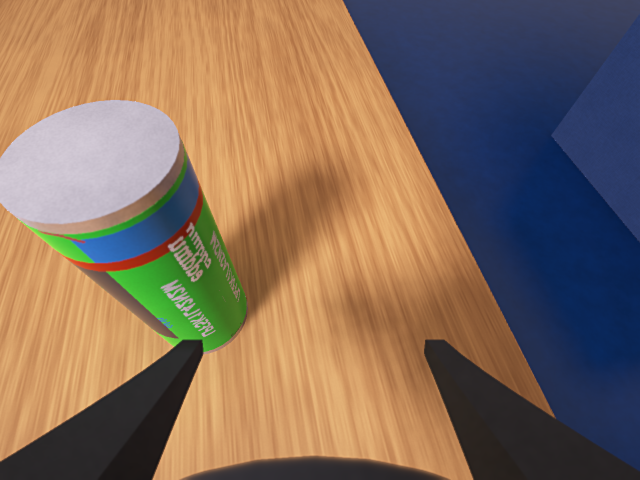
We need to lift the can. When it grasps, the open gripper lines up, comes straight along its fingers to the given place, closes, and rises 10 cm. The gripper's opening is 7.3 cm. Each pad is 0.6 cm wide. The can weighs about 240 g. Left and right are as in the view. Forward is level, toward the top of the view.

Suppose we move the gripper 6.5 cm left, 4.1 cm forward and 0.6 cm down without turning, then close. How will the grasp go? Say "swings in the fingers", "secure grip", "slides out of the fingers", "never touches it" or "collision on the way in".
secure grip

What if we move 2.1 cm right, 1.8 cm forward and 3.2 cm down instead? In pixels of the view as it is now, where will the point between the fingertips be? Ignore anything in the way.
[361, 325]

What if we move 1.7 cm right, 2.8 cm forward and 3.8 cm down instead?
[350, 307]

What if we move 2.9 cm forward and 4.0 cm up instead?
[315, 199]

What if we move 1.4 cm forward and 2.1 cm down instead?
[314, 325]

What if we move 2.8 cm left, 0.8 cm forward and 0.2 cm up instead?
[232, 318]

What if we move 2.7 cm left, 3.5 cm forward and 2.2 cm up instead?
[233, 219]

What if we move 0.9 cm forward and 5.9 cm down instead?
[314, 361]
